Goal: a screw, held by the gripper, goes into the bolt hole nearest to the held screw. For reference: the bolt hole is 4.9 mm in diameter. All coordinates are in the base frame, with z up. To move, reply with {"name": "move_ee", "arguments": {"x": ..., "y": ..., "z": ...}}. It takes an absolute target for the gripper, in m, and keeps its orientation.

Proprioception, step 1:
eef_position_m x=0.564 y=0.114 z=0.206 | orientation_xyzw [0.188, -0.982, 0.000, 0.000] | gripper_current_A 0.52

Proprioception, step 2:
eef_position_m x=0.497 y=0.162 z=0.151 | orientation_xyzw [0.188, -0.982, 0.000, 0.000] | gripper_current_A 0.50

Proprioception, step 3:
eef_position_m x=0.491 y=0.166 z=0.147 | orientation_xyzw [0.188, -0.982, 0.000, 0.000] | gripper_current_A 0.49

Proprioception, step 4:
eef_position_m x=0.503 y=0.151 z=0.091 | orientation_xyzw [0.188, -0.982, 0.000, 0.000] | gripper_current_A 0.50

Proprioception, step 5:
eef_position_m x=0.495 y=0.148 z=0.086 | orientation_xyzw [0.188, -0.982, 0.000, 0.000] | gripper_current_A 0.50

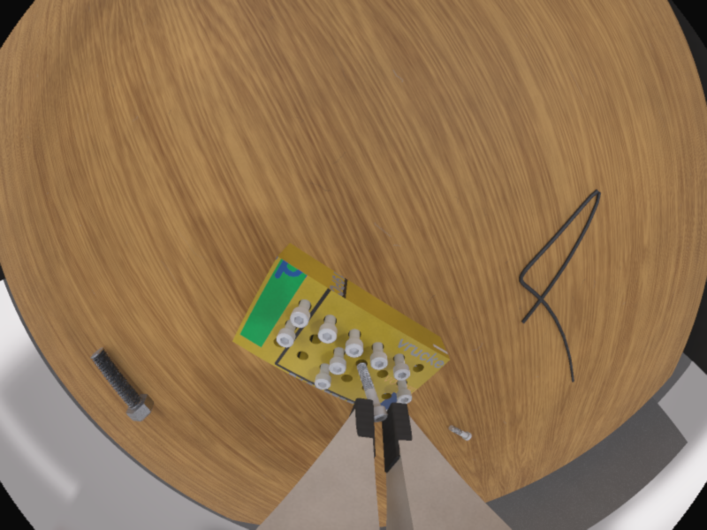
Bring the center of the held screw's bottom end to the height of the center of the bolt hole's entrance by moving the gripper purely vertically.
{"name": "move_ee", "arguments": {"x": 0.495, "y": 0.148, "z": 0.084}}

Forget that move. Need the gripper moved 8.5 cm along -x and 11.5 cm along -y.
{"name": "move_ee", "arguments": {"x": 0.410, "y": 0.033, "z": 0.086}}

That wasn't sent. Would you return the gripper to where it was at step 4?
{"name": "move_ee", "arguments": {"x": 0.503, "y": 0.151, "z": 0.091}}
